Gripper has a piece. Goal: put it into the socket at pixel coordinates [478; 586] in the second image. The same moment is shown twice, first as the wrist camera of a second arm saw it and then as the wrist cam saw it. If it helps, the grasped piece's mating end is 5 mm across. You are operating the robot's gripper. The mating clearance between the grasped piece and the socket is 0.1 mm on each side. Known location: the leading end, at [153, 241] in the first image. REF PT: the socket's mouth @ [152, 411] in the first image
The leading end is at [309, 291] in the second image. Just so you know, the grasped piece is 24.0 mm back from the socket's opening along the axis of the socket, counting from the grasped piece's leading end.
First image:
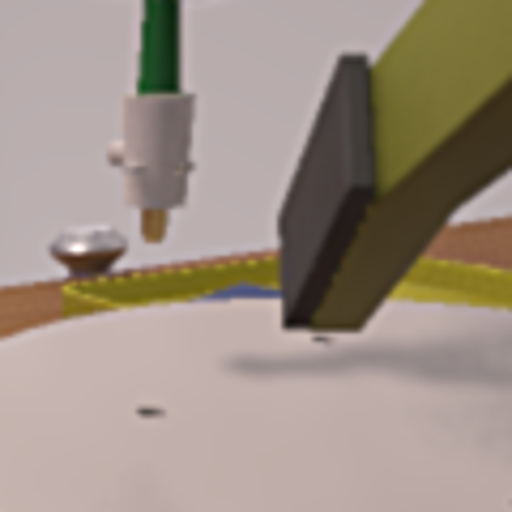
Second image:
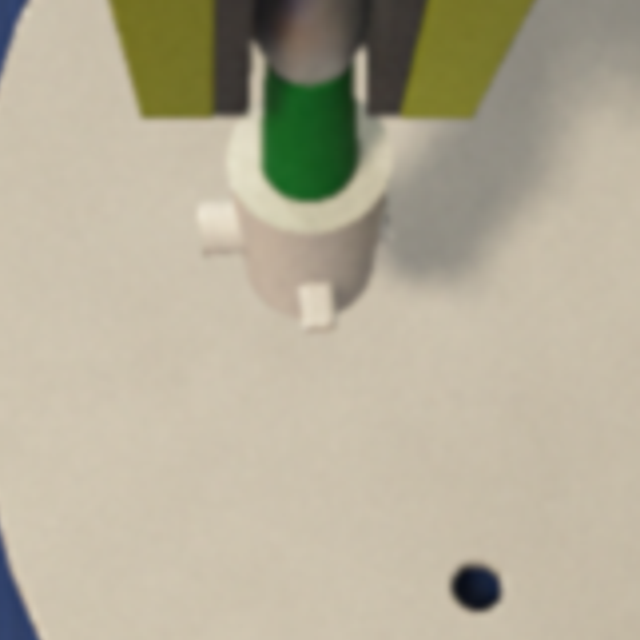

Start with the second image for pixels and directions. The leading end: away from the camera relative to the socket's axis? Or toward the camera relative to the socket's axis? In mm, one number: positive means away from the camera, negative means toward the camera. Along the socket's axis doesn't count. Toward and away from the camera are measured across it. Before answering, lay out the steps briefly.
The second image: leading end at [309, 291], socket at [478, 586]
The first image: leading end at [153, 241], socket at [152, 411]
Let g be the gap along the axis, d the offset away from the second image's camera, and s the offset to the right in the second image
s ≈ -22.7 mm
In the second image it looks 17.7 mm out along the axis: 0.3 g + 0.94 d + 0.18 s = 17.7
In the first image it looks 31.0 mm out along the axis: 0.96 g + 0.19 d - 0.23 s = 31.0
Solving: g = 23.8 mm, d = 15.6 mm
So: 15.6
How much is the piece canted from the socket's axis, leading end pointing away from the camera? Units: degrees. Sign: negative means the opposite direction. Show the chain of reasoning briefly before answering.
If it were straight, the piece would be seen about 24° from end-on
It's seen about 24° from end-on
Its back end leans 24 - 24 = 0°
So: 0
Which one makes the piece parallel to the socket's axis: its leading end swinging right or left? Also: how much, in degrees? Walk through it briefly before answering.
Leading end at [309, 291]
30 mm back along its center line: [309, 131]
If it were straight, that would be at [328, 130]
The difference has a component of 18.4 px left
At about 12.95 px/mm, that's 18.4 / 12.95 = 1.4 mm
Its back end leans asin(1.4 / 30) = 3° that way, so its leading end points right
So: left, 3 degrees
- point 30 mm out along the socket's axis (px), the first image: [166, 238]
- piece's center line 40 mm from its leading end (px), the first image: [161, 7]
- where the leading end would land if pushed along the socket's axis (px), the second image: [297, 389]
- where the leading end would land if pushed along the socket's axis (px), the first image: [143, 368]
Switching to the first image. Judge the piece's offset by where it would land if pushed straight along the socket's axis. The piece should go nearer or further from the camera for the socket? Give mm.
Nearer, 27.4 mm.
